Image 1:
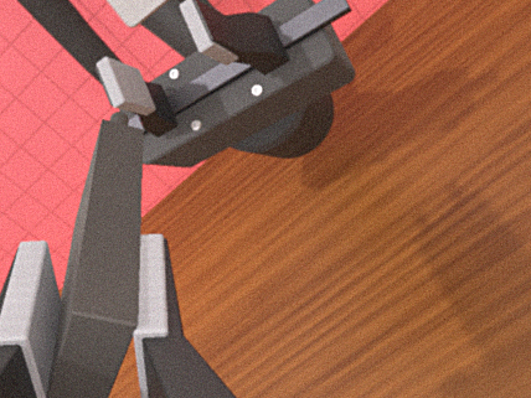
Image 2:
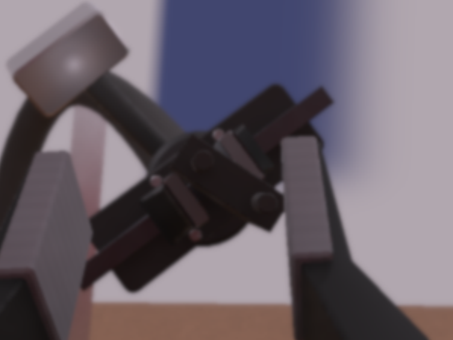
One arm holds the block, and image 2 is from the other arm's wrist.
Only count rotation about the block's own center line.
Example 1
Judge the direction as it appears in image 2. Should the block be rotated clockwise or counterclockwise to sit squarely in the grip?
Clockwise
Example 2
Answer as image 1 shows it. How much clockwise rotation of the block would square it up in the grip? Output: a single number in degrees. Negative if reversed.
-20
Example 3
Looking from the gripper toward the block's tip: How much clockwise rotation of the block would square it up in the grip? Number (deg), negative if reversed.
-20
